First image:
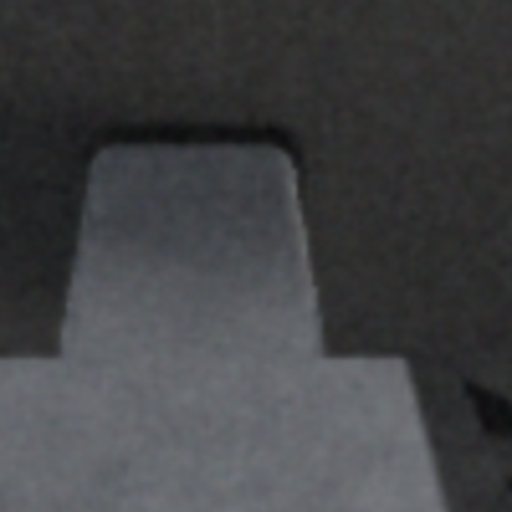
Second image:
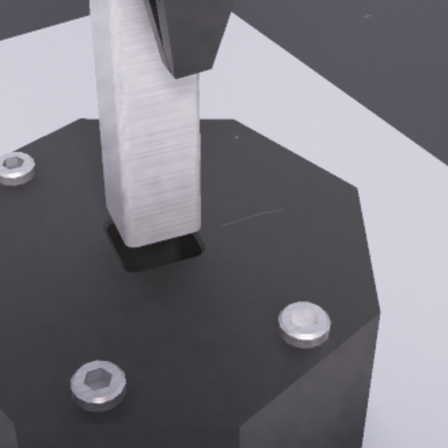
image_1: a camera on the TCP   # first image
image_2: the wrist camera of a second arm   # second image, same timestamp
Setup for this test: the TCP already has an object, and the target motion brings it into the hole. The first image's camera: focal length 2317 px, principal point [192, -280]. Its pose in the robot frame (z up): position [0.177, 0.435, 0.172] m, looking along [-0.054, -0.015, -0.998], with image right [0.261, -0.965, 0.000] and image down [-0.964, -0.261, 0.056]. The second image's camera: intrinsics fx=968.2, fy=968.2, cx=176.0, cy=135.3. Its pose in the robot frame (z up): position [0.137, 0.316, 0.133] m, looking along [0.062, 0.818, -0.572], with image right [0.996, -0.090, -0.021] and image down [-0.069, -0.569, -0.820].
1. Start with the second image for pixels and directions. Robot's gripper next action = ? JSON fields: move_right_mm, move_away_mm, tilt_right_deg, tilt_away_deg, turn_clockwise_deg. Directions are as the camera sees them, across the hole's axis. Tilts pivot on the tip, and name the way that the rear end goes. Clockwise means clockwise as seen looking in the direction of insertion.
{"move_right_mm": 0.0, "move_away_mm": -0.1, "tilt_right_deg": 0, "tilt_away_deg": 0, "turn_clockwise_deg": 0}
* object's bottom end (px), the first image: [191, 246]
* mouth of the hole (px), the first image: [193, 227]
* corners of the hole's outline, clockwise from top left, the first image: [92, 128], [294, 128], [294, 327], [93, 327]
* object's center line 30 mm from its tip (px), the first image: [192, 442]
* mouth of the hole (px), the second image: [153, 236]
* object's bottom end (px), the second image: [152, 215]
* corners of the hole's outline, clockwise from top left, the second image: [104, 222], [177, 204], [205, 251], [128, 272]
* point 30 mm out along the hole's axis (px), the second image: [145, 61]
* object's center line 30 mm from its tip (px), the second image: [144, 34]
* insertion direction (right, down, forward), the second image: [0.02, 0.82, 0.57]
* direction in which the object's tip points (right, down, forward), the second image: [0.02, 0.82, 0.57]
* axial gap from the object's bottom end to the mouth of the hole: 4 mm
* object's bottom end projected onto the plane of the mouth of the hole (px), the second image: [153, 236]
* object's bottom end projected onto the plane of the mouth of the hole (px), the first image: [191, 226]
